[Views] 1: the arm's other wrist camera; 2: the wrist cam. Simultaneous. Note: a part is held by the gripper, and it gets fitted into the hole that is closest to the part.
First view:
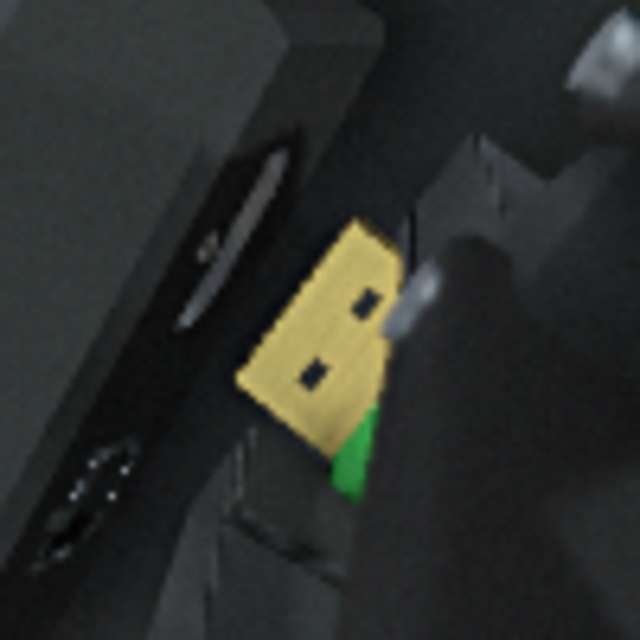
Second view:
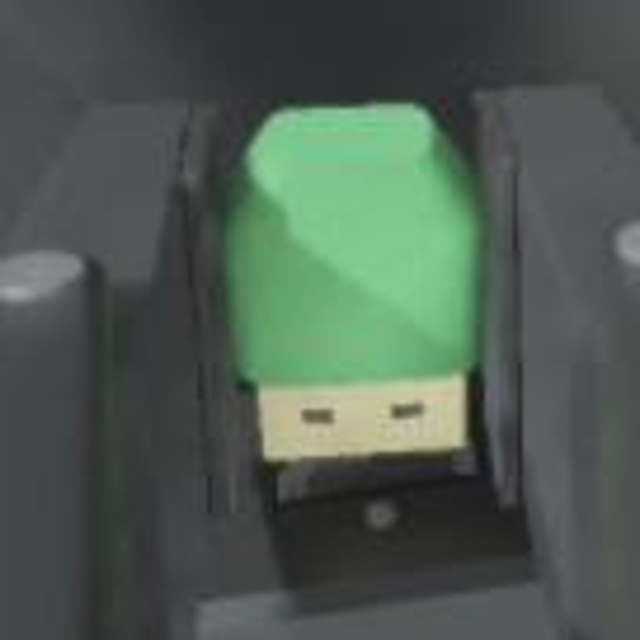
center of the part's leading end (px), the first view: (301, 296)
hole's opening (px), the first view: (235, 239)
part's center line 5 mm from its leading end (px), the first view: (358, 341)
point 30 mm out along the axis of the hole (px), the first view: (594, 466)
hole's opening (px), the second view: (377, 462)
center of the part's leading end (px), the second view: (364, 432)
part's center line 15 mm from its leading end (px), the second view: (356, 276)
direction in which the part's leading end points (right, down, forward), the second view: [-0.04, 0.76, 0.64]
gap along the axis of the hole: 6.8 mm
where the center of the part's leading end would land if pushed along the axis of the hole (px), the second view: (378, 496)
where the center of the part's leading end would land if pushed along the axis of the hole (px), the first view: (217, 243)
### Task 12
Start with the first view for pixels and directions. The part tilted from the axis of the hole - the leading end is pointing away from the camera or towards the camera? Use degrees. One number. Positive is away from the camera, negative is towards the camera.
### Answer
-2
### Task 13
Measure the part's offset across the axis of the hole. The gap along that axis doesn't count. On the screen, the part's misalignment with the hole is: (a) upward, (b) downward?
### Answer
(b) downward
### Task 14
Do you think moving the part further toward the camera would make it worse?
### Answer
Yes
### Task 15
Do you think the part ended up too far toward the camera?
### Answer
Yes
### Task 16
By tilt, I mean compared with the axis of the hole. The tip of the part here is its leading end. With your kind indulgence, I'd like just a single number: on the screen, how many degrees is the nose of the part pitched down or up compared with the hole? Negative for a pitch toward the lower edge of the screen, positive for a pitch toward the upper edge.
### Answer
+7°
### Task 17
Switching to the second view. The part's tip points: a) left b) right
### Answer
a
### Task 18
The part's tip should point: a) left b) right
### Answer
b
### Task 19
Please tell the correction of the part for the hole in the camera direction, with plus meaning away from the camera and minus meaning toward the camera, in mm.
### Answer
+3.4 mm
